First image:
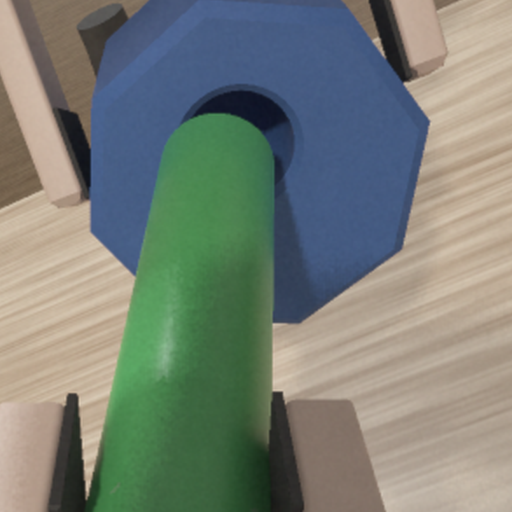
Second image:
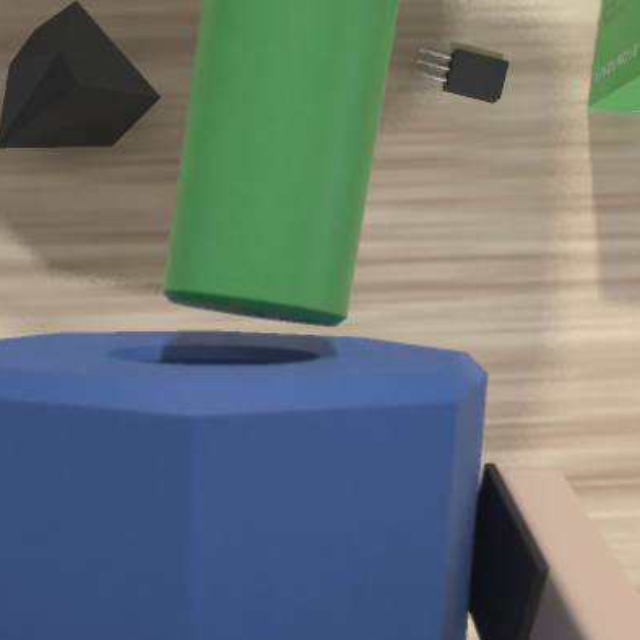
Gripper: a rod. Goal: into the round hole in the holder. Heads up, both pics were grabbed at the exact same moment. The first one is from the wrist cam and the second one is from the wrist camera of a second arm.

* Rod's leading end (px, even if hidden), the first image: (217, 165)
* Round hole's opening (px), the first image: (239, 149)
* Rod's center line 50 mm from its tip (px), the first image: (195, 363)
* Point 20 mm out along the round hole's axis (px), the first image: (248, 195)
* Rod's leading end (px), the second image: (252, 313)
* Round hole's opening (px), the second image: (212, 353)
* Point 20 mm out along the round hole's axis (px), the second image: (216, 139)
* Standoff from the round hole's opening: 3.9 mm
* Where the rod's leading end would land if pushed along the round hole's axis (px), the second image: (251, 354)
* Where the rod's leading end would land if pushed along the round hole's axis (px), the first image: (216, 156)
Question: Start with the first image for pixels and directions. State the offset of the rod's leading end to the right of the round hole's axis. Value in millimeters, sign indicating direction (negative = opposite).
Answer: -3.8
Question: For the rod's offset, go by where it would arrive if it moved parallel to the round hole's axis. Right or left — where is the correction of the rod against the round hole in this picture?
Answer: Right
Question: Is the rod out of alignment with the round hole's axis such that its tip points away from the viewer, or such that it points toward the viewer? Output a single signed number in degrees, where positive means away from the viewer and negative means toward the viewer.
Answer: -6
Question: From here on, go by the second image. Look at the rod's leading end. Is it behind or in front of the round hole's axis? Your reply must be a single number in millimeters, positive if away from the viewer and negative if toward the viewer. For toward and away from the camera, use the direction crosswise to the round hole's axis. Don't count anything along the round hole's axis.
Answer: -0.1
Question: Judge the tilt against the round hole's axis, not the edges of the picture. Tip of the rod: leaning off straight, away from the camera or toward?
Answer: Toward
